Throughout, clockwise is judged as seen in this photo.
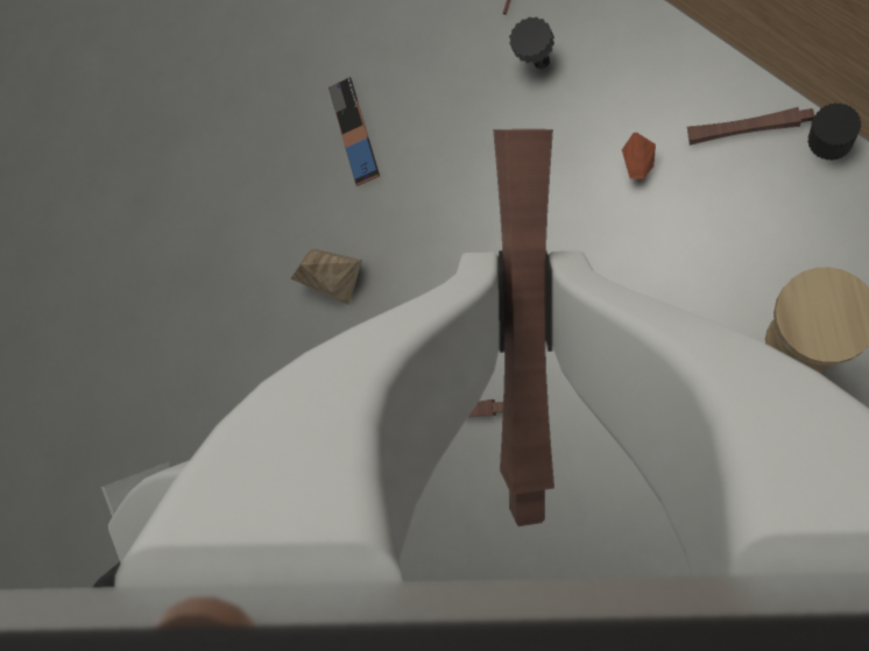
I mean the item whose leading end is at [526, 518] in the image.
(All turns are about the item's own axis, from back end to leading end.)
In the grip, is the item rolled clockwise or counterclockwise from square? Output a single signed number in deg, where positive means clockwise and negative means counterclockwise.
-14

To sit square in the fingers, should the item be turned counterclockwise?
no

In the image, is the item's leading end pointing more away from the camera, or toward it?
away
